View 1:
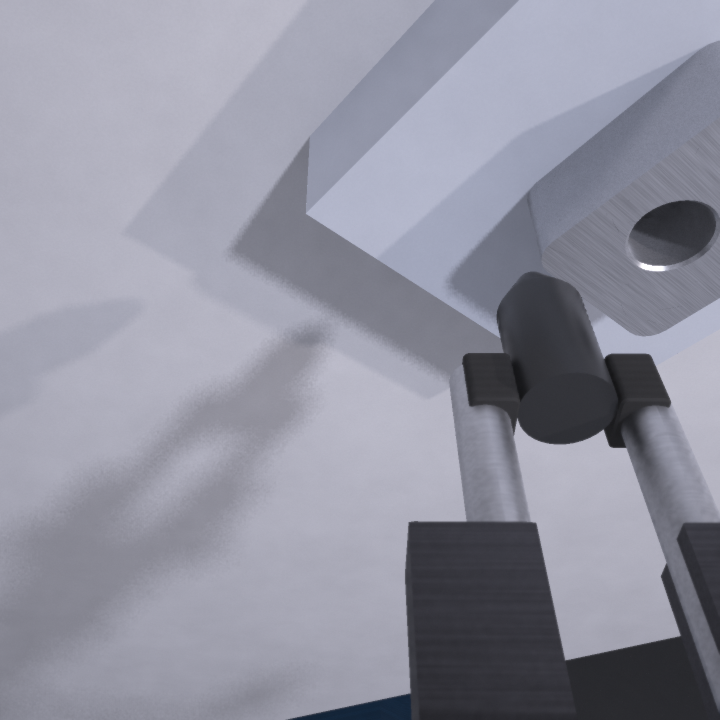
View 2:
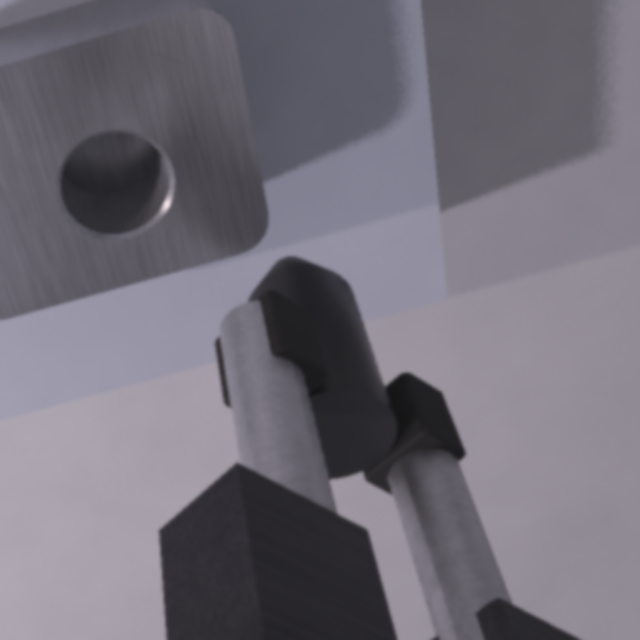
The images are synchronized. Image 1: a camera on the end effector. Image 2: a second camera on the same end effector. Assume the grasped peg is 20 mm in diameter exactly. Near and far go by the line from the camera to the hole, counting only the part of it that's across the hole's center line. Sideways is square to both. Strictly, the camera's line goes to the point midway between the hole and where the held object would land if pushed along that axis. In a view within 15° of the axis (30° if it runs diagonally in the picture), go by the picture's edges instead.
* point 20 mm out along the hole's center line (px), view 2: [127, 233]

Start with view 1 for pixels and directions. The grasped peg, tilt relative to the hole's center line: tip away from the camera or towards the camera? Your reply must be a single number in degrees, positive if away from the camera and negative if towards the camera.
8.5

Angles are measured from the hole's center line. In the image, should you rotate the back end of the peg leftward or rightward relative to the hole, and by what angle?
Leftward, 3.1°

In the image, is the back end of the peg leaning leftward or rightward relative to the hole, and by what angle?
Rightward, 3.1°
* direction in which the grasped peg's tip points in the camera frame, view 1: [0.00, -0.65, 0.76]
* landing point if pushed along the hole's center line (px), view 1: [525, 257]
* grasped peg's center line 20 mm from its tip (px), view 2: [307, 338]

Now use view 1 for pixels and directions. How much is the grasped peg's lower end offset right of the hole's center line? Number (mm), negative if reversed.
-35

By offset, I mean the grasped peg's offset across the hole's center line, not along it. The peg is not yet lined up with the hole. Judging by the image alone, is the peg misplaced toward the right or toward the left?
Toward the left
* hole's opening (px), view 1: [672, 237]
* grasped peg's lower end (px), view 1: [531, 283]
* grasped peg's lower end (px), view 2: [289, 271]
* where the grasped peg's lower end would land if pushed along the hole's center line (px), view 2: [277, 249]
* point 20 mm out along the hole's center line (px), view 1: [696, 294]
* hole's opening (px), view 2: [115, 186]
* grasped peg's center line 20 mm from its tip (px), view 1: [545, 334]

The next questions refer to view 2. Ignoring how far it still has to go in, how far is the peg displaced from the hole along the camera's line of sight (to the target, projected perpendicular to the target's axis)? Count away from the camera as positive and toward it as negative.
+26 mm

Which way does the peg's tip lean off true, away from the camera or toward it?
Toward

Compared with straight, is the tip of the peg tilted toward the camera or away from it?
The tip is tilted 5.5° toward the camera.
